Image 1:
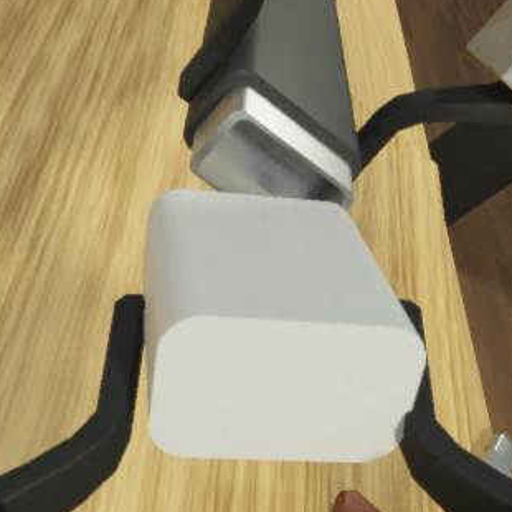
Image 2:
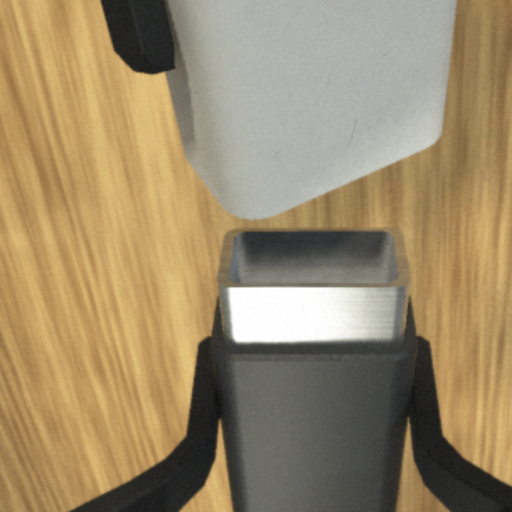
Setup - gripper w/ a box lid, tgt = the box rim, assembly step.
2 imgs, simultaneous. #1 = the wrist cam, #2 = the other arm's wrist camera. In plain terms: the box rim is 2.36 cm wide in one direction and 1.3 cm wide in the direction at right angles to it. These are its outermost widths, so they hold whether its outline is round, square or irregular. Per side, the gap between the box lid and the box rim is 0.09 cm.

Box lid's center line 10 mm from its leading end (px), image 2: x=308, y=63
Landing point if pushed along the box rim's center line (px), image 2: x=313, y=231
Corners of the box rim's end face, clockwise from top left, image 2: x=225, y=228, x=402, y=227, x=412, y=286, x=215, y=287
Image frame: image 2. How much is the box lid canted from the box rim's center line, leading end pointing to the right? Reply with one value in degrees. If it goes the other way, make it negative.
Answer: 2.8
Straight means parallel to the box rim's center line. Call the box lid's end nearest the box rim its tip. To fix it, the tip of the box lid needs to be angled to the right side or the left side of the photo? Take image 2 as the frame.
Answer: It needs to be angled to the left side.
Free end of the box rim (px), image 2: x=313, y=256
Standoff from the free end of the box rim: 12.8 mm
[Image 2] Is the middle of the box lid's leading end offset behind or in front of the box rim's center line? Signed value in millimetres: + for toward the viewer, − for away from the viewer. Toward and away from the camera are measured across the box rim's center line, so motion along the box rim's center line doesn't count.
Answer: -5.5
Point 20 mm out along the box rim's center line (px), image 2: x=312, y=101
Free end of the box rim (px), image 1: x=272, y=183
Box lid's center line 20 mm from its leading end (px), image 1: x=268, y=328
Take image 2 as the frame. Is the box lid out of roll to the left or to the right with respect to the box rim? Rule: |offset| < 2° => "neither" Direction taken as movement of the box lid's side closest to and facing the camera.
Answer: Right
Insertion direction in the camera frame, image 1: [0.03, -0.60, 0.80]
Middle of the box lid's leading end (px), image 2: x=313, y=140
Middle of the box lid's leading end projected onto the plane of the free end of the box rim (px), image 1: x=249, y=207
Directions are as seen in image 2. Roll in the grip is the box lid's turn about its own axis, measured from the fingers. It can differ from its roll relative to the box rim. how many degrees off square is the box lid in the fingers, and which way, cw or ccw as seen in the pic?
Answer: 8.2° cw
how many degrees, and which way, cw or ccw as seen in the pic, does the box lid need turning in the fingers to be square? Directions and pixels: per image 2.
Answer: 8.2° ccw
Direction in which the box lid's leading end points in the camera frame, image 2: [0.07, 0.59, 0.81]
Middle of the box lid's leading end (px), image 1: x=246, y=254
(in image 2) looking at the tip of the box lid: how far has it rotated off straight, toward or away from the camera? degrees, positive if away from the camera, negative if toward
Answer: +11.5°
